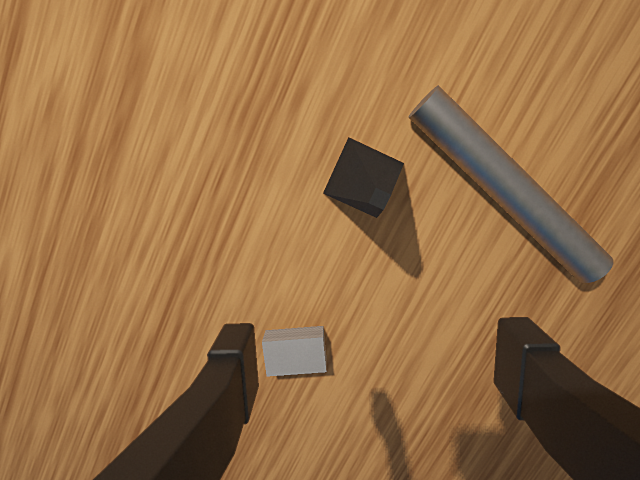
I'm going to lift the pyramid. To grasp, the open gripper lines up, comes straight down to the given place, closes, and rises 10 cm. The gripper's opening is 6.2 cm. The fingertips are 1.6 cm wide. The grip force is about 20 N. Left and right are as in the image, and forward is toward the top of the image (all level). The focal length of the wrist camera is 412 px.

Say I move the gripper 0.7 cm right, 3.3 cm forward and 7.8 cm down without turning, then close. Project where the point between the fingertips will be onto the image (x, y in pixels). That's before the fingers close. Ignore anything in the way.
[375, 191]

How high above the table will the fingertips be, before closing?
7.7 cm

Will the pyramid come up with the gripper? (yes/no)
yes

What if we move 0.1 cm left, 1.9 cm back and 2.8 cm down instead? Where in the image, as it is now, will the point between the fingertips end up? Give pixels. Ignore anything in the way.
[360, 363]
